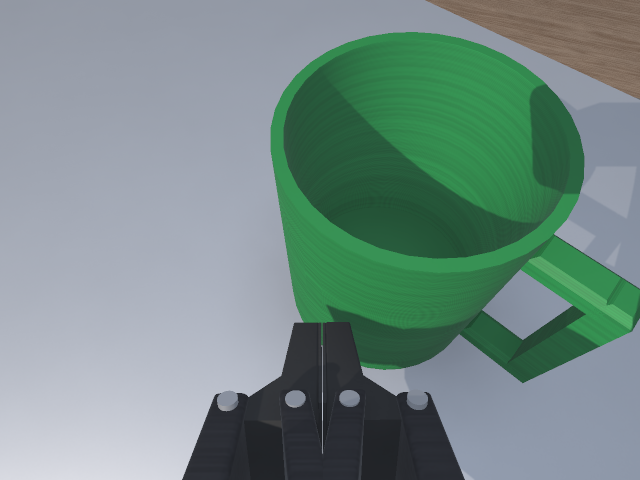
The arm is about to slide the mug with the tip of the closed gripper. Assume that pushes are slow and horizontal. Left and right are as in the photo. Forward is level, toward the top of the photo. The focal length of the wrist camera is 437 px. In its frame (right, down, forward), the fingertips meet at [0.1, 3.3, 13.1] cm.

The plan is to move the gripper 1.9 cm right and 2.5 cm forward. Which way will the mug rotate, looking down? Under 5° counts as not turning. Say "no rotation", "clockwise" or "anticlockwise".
no rotation
